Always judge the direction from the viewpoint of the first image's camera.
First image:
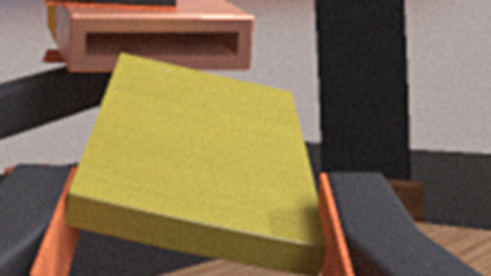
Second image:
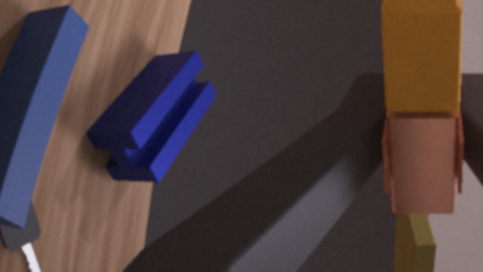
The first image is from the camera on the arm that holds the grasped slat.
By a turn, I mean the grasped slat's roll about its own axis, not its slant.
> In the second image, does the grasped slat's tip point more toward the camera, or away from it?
Toward

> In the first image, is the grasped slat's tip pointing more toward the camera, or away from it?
Away

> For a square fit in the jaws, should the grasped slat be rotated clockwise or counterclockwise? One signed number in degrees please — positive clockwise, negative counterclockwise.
-11.8
